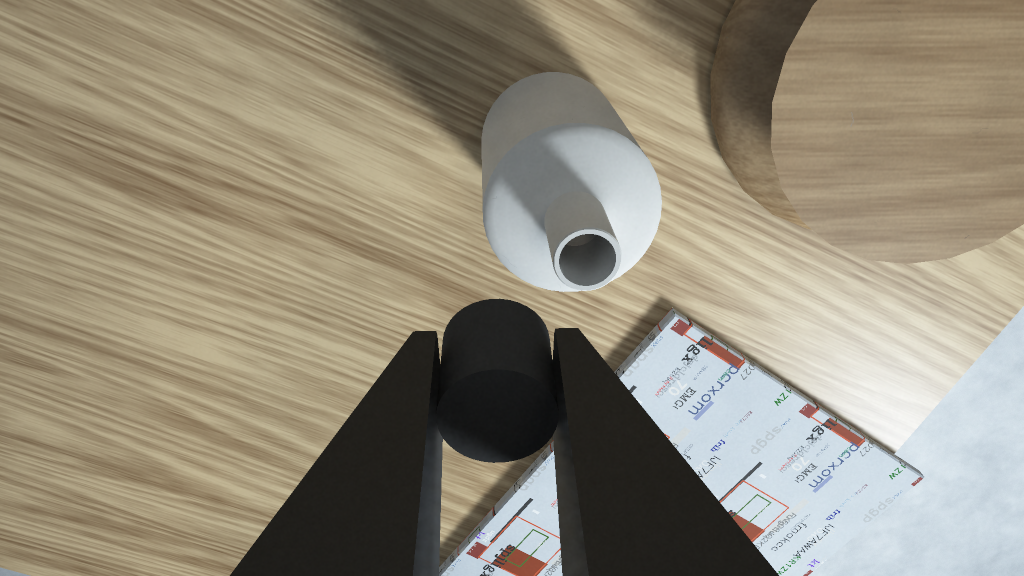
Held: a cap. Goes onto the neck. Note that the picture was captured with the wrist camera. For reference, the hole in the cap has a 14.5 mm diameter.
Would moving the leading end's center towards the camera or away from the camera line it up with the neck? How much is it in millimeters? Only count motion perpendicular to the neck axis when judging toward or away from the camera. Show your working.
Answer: Leading end at (496, 342), neck at (587, 260)
Gap along the axis ≈ 12.3 mm
Pushed straight on, it lands at (494, 308)
Its miss has a component of 32.2 px away from the camera
Scale that way ≈ 4.88 px/mm
Offset = 32.2 / 4.88 = 6.6 mm
=> Towards, 6.6 mm
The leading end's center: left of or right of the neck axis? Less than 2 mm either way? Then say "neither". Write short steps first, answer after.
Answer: Leading end at (496, 342), neck at (587, 260)
Gap along the axis ≈ 12.3 mm
Pushed straight on, it lands at (494, 308)
Its miss has a component of 99.5 px left
Scale that way ≈ 5.48 px/mm
Offset = 99.5 / 5.48 = 18.2 mm
=> Left
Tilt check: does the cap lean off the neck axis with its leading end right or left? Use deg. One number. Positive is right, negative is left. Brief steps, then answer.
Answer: Leading end at (496, 342)
10 mm back along its center line: (496, 379)
If it were straight, that would be at (497, 375)
The difference has a component of 1.7 px left
At about 6.29 px/mm, that's 1.7 / 6.29 = 0.3 mm
Its rear end leans asin(0.3 / 10) = 2° that way, so its leading end points right
=> 2
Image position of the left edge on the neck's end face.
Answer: (553, 266)
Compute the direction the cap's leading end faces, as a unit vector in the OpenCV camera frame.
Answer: [-0.03, -0.52, 0.85]
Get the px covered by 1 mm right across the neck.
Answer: 5.6
